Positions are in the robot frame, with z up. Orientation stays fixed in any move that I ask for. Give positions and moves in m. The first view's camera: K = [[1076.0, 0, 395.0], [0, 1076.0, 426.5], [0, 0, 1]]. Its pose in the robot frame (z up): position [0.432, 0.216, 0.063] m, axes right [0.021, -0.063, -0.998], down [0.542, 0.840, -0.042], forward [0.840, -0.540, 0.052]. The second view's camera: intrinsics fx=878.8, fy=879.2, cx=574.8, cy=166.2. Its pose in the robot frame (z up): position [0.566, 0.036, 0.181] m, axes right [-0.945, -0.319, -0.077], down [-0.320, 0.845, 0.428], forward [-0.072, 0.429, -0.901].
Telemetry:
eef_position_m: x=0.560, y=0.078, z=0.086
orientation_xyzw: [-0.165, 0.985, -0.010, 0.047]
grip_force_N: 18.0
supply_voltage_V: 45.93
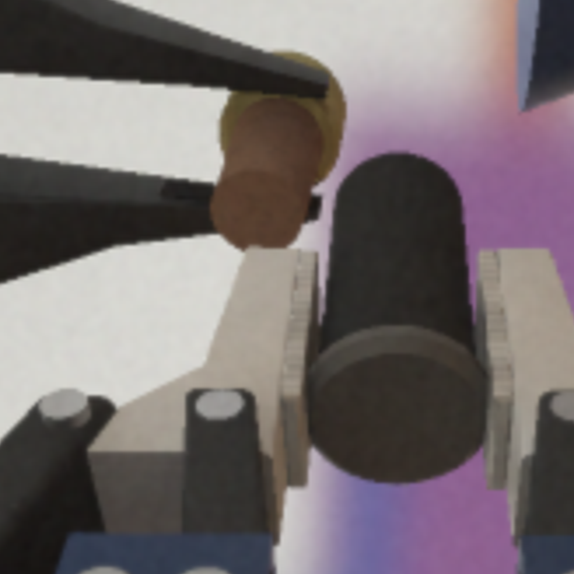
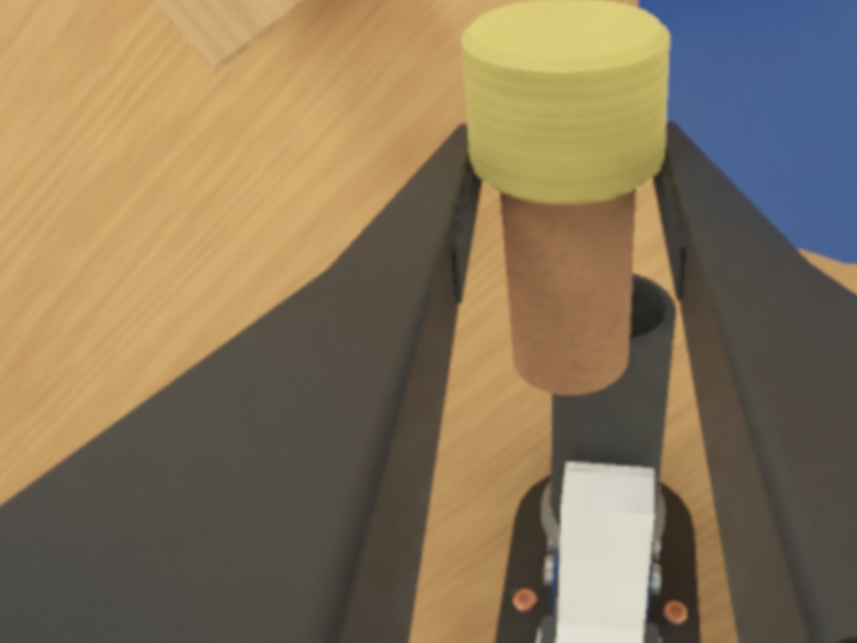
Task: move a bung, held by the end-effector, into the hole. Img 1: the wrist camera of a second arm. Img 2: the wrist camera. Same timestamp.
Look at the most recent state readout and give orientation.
[-0.165, 0.985, -0.010, 0.047]
